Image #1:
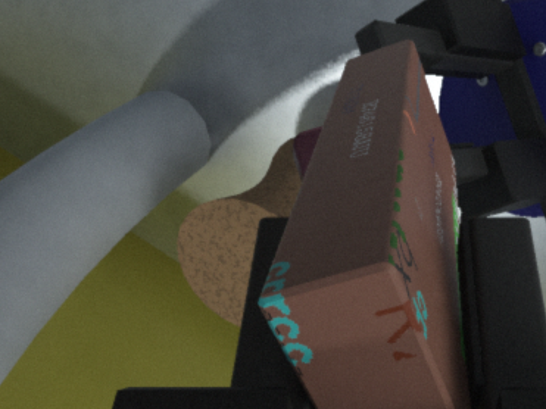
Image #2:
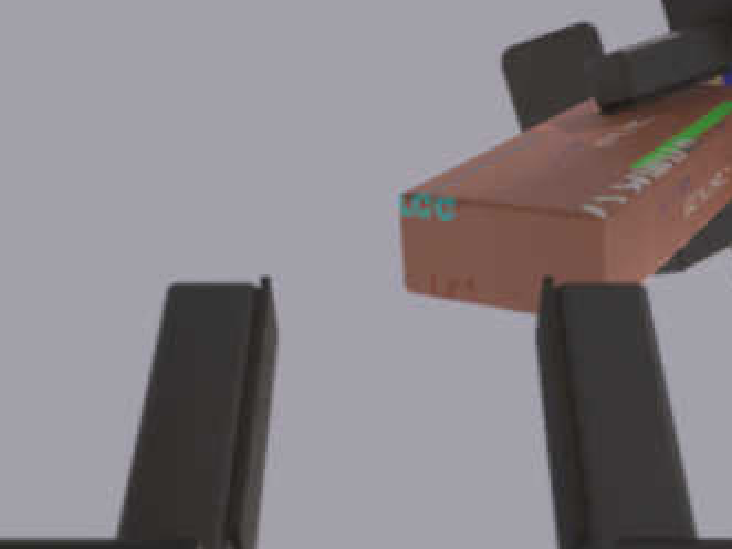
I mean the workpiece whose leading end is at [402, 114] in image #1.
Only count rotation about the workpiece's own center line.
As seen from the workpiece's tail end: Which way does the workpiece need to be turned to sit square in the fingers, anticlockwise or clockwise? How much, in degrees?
Clockwise, 20 deg

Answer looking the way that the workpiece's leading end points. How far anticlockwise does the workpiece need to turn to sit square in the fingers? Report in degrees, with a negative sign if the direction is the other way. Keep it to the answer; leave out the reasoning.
-20

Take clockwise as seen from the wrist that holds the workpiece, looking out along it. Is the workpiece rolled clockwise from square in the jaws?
No

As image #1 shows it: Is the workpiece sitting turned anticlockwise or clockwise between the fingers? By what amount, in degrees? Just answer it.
Anticlockwise, 20 deg
